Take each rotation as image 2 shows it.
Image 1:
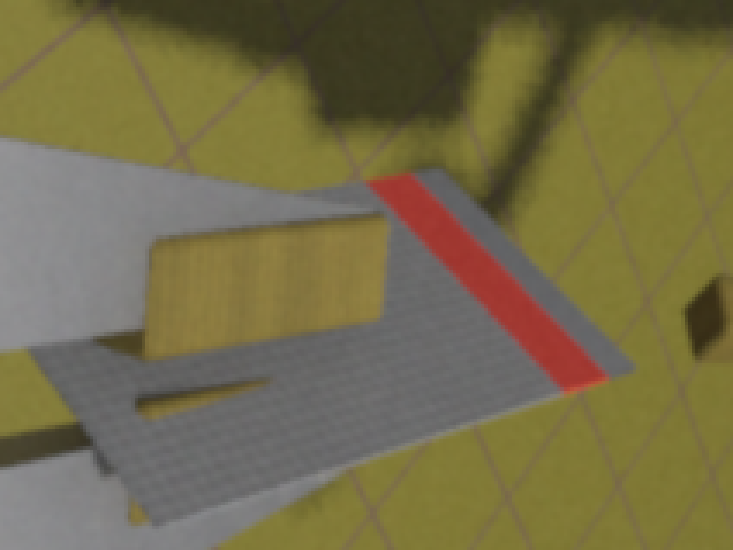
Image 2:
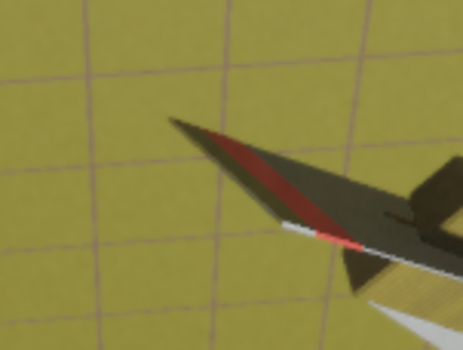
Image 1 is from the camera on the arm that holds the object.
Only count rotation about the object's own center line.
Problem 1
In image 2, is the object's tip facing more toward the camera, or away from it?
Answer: toward
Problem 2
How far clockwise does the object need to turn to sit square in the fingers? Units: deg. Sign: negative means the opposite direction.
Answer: 30
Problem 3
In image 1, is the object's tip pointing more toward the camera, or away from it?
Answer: away
